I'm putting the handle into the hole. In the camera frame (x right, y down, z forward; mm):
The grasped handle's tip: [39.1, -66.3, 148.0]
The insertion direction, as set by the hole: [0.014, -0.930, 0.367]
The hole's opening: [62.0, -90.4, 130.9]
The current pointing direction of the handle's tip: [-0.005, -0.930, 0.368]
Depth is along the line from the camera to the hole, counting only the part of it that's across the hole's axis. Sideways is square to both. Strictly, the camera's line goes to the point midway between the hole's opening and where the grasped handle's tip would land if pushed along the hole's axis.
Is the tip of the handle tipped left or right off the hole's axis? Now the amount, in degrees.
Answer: left, 1°
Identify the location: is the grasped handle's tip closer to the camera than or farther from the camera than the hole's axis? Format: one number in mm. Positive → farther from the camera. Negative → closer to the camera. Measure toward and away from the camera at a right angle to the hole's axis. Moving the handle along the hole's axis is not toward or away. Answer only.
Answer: 12.4
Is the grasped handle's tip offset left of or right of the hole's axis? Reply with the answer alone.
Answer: left
